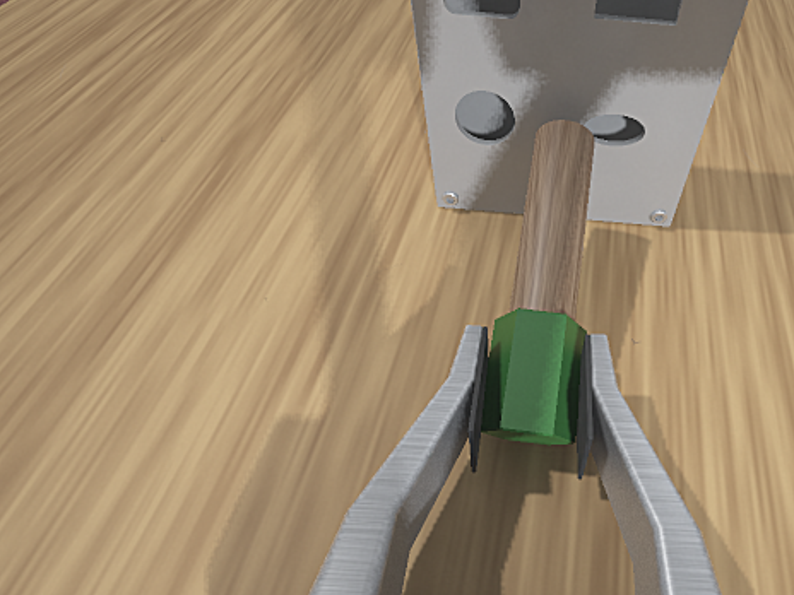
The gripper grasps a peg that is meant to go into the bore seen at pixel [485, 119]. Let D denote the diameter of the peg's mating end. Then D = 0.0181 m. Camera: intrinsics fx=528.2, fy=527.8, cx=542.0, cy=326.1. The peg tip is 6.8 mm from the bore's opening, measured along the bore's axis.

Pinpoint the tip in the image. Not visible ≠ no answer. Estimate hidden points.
[565, 140]
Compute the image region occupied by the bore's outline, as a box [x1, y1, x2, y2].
[454, 90, 514, 145]
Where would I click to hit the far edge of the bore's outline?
[483, 144]
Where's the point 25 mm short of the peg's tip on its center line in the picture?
[555, 212]
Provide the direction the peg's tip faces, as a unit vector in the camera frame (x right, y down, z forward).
[0.12, -0.94, 0.31]
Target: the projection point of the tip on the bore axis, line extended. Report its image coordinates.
[482, 132]
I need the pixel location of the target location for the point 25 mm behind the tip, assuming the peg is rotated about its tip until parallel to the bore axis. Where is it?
[562, 195]
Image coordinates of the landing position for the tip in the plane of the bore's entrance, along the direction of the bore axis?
[565, 127]
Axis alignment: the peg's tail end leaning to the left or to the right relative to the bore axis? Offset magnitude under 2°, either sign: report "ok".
ok
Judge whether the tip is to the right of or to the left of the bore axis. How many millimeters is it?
25.0 mm right
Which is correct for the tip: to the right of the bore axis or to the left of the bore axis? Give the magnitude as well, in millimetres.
25.0 mm right
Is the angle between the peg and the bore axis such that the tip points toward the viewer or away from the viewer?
toward
